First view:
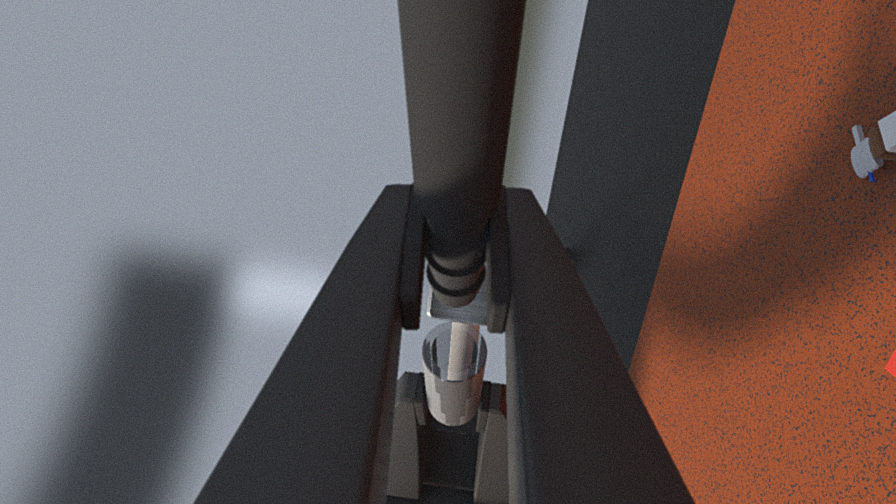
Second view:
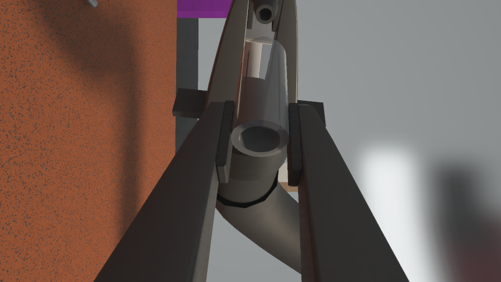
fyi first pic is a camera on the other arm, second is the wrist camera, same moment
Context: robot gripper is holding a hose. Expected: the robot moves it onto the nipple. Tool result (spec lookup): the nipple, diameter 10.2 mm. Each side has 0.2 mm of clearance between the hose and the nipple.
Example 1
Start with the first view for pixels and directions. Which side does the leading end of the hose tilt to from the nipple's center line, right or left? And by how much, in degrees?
0 degrees
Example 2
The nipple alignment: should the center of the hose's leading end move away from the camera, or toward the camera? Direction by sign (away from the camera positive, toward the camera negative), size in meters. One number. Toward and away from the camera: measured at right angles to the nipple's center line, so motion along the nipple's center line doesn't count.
0.000
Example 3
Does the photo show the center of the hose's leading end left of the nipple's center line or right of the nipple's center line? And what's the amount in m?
0.000 m
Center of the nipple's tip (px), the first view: (455,288)
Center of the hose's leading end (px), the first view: (454,350)
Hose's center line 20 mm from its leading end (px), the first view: (453,380)
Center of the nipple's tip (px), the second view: (265,14)
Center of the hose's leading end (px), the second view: (263,56)
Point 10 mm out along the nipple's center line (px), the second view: (264,28)
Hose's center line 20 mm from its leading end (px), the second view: (261,98)
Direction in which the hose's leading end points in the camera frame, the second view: [0.06, -0.78, 0.62]
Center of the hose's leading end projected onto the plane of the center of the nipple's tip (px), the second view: (265,14)
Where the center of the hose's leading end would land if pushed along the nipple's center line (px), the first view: (455,288)
